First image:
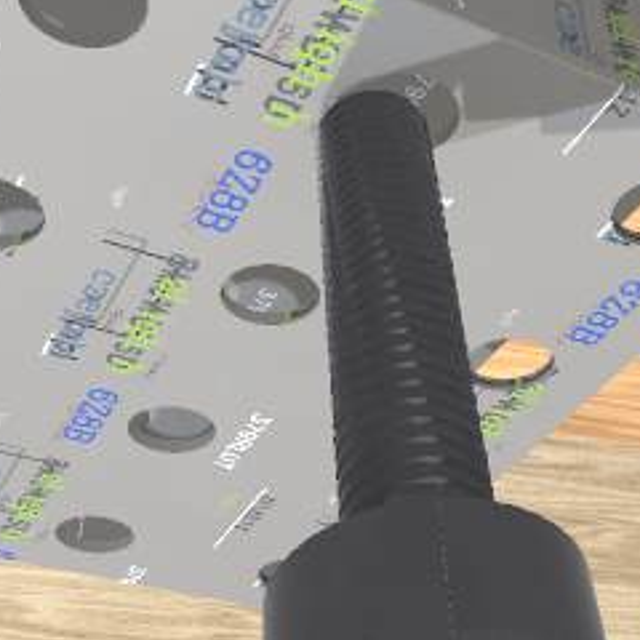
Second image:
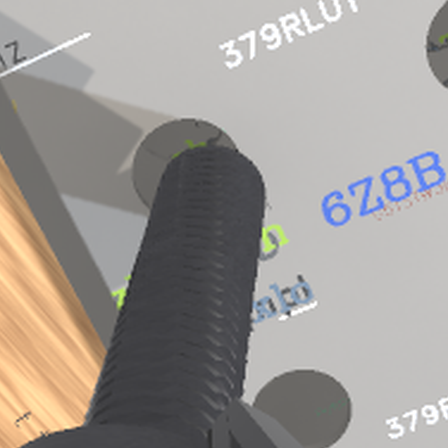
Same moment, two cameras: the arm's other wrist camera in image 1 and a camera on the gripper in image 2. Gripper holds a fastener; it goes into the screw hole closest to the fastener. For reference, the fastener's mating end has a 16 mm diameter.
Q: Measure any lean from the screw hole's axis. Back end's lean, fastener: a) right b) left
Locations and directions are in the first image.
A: a
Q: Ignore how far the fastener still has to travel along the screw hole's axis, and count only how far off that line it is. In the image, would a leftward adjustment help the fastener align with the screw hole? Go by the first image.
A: No
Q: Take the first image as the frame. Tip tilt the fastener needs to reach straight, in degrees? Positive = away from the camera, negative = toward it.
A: -10°
